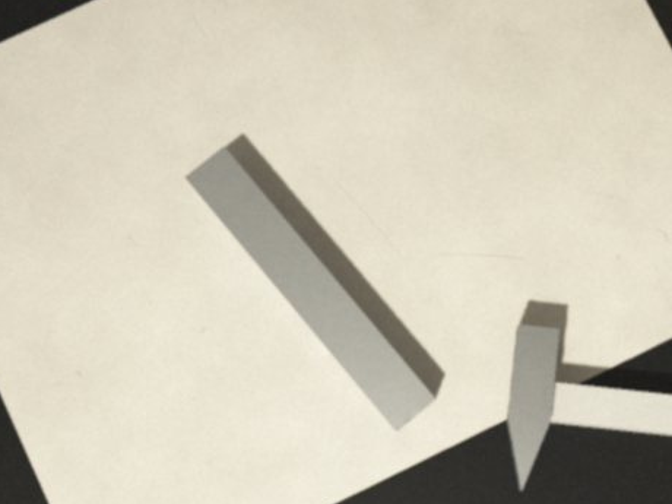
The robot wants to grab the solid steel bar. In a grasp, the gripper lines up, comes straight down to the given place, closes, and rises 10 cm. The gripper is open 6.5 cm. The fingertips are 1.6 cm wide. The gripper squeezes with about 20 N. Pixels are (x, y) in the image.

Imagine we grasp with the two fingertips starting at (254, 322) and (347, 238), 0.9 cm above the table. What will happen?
It's held firmly, and lifts cleanly.
